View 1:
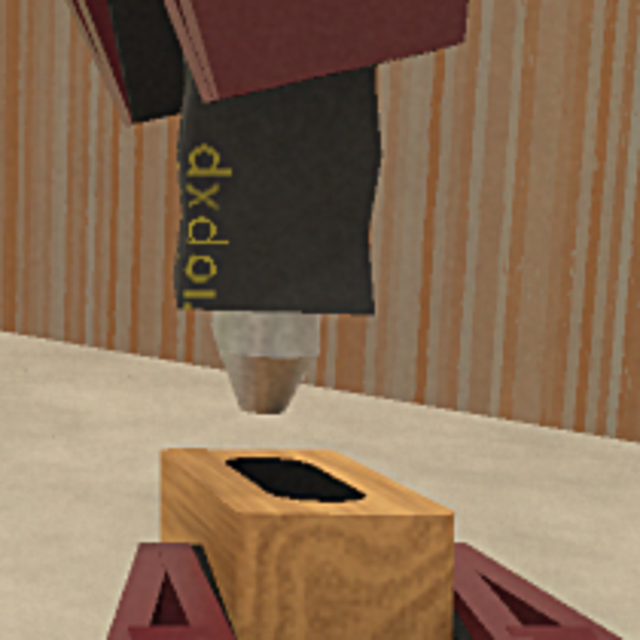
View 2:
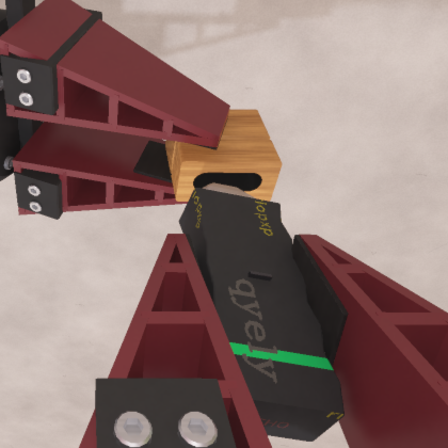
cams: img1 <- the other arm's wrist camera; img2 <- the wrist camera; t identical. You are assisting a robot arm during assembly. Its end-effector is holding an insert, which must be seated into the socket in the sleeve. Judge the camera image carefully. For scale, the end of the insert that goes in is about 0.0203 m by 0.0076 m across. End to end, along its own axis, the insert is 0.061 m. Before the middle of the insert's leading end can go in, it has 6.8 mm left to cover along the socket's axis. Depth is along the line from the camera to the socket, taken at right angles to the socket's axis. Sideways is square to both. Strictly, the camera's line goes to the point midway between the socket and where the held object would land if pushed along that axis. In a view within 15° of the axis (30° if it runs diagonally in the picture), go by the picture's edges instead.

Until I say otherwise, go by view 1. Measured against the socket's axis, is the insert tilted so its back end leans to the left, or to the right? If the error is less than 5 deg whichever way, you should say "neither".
neither

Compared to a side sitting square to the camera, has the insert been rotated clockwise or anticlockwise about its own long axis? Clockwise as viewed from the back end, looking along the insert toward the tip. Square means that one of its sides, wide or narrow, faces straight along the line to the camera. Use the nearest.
Anticlockwise

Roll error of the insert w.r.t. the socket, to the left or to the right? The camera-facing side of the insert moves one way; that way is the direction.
Left

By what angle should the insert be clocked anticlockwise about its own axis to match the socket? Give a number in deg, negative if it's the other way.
11

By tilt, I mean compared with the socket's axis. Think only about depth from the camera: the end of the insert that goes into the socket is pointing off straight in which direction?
Away from the camera

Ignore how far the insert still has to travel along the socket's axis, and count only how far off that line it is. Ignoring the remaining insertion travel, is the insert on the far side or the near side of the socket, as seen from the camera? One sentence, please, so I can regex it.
It is on the near side.

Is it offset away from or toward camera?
Toward

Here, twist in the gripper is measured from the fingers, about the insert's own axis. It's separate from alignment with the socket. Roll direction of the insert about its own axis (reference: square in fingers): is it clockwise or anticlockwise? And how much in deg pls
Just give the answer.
Clockwise, 11 deg
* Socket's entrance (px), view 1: (291, 477)
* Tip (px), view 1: (259, 403)
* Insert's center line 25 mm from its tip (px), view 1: (270, 96)
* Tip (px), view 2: (223, 189)
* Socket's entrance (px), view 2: (227, 182)
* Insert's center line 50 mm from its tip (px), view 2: (261, 363)
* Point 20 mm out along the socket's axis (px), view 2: (244, 234)
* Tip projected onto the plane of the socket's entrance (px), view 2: (218, 172)
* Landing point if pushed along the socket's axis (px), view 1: (258, 485)
